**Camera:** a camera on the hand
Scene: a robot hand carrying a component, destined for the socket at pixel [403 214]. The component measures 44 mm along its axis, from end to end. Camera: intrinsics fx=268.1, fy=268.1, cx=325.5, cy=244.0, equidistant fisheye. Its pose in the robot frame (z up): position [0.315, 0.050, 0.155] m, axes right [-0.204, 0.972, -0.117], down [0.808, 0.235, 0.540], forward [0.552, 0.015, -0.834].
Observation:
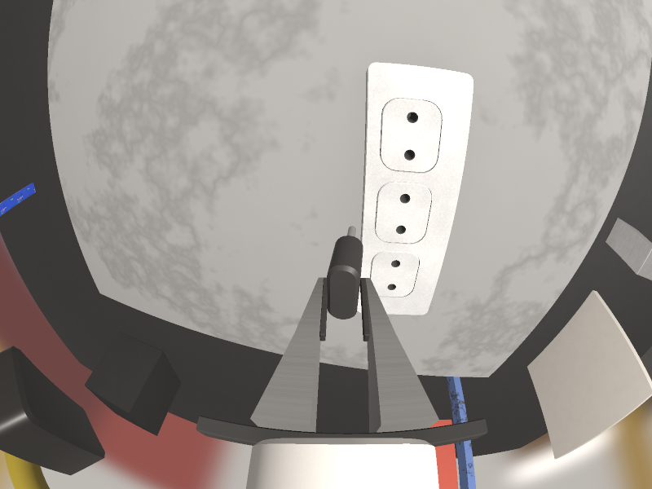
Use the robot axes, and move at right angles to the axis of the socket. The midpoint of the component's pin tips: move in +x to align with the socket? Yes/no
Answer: No

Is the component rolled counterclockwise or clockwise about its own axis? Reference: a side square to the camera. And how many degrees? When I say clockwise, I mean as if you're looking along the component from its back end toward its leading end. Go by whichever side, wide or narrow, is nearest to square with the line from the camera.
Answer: Counterclockwise, 6°

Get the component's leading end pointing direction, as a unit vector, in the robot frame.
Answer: [-0.01, 0.05, -1.00]

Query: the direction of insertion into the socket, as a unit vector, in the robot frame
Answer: [0.00, 0.00, -1.00]

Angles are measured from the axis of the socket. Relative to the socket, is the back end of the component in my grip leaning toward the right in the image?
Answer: No

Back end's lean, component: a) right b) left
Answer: b

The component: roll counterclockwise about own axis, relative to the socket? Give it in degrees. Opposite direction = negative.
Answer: 0

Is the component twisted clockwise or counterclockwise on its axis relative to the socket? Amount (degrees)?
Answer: 0°

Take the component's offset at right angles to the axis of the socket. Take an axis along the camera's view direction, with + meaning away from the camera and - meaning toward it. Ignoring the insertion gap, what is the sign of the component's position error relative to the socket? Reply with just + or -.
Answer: +

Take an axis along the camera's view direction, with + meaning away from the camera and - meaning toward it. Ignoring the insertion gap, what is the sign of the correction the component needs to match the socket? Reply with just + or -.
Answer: -
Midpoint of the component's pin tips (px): [351, 243]
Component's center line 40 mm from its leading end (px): [343, 290]
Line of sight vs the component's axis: 33°
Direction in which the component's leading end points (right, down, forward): [0.17, -0.54, 0.83]
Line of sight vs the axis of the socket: 28°
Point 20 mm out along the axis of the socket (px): [408, 233]
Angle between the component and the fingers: 9°
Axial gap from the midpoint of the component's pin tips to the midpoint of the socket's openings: 1.5 mm
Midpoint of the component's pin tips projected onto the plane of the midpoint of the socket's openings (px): [351, 241]
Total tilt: 3°
